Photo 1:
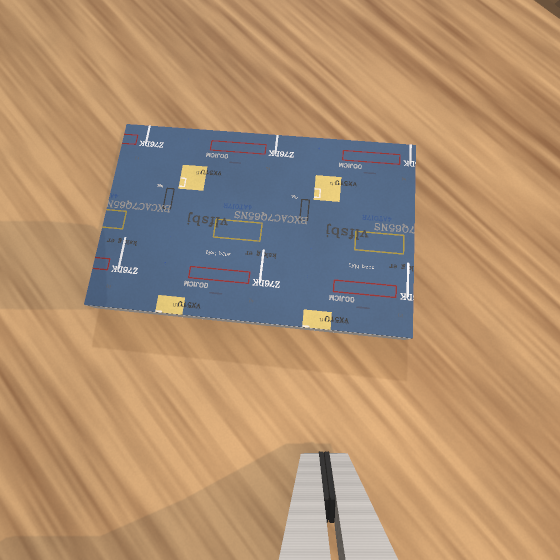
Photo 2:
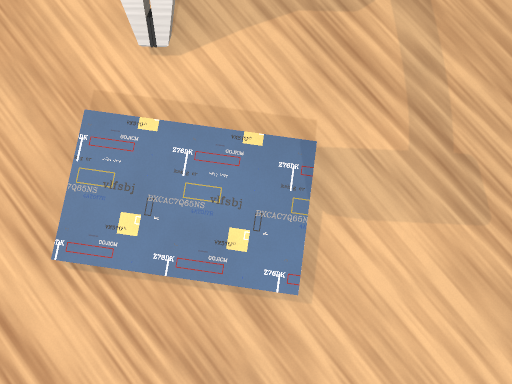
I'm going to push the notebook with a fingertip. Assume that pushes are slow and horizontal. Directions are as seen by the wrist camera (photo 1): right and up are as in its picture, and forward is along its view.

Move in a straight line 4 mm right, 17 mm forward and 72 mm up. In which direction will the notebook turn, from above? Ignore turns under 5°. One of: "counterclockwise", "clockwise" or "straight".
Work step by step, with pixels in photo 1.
The push goes from [323, 462] to [327, 271].
In photo 1, it goes mostly up.
The center of mass is at [258, 226].
The push's line passes right of the center of mass.
Pushing up, right of the center of mass, turns it counterclockwise.
Answer: counterclockwise

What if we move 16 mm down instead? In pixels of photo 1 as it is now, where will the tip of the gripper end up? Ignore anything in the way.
[323, 504]

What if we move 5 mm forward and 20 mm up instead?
[321, 404]
